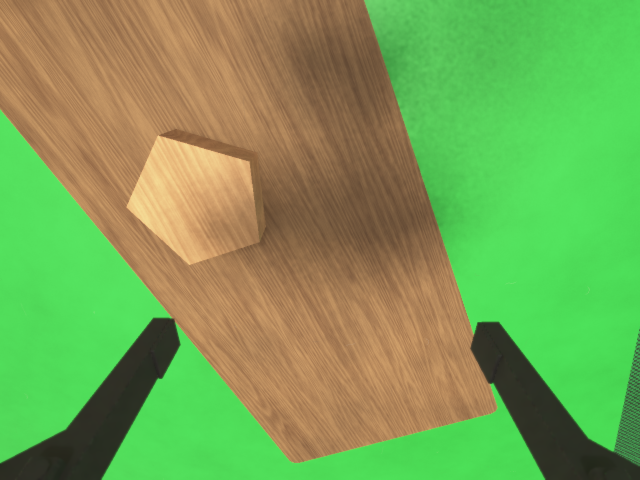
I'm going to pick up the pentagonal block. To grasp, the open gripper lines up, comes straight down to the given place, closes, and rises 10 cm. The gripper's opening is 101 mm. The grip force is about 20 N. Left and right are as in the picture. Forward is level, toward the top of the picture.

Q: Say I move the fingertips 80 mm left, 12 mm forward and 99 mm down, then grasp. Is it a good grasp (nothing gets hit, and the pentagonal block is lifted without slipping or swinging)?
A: Yes.

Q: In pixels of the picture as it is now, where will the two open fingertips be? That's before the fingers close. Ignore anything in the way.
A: (108, 199) and (276, 200)

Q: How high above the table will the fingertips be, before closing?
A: 20 mm
